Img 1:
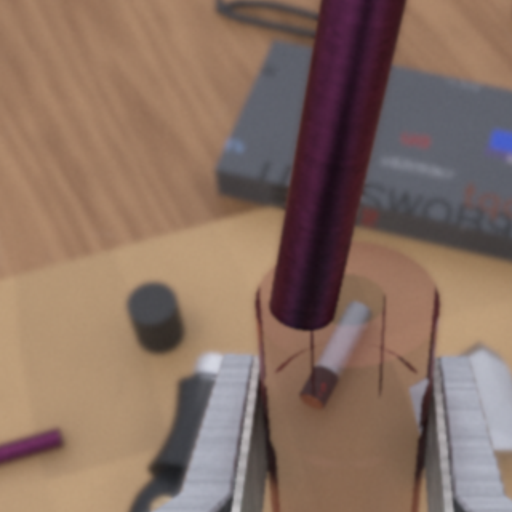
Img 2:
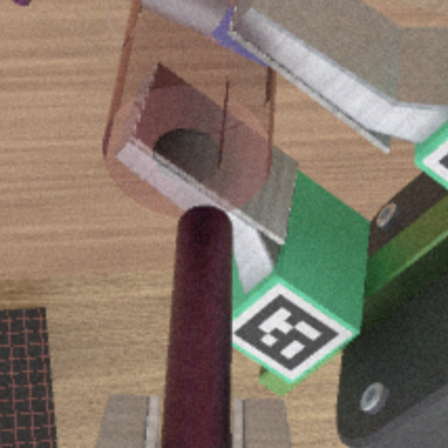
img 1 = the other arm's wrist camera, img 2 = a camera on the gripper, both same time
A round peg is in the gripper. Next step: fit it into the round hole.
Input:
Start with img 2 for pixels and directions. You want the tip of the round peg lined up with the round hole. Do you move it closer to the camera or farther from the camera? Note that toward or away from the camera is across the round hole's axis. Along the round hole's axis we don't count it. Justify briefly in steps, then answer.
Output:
Img 2: tip at (205,228), round hole at (187,155)
Img 1: tip at (302,308), round hole at (347,299)
Let g be the gap along the axis, d the offset away from img 2's camera, and s the offset to the right in img 2
s ≈ 3.5 mm
In img 2 it looks 9.2 mm out along the axis: 0.64 g + 0.77 d - 0.01 s = 9.2
In img 1 it looks -1.1 mm out along the axis: 0.73 g - 0.34 d - 0.59 s = -1.1
Solving: g = 5.0 mm, d = 7.9 mm
=> Closer
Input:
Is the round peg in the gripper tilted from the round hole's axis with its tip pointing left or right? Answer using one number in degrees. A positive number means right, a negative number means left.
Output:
-2
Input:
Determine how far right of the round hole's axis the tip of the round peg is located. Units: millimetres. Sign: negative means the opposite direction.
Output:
3.5
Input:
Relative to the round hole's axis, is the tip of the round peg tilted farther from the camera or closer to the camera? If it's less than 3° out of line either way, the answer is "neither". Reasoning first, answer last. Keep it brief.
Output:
If it were straight, the round peg would be seen about 43° from end-on
It's seen about 33° from end-on
Its rear end leans 43 - 33 = 10° closer to the camera, so its tip points farther from the camera
=> Farther
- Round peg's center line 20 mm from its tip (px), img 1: (332,154)
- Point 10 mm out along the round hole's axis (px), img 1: (348,234)
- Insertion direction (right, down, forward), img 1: [-0.02, 0.74, 0.67]
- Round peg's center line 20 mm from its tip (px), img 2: (201,319)
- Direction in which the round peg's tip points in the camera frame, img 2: [0.03, -0.59, 0.81]
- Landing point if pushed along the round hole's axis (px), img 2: (207,203)
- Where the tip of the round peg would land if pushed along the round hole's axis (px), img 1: (303,340)
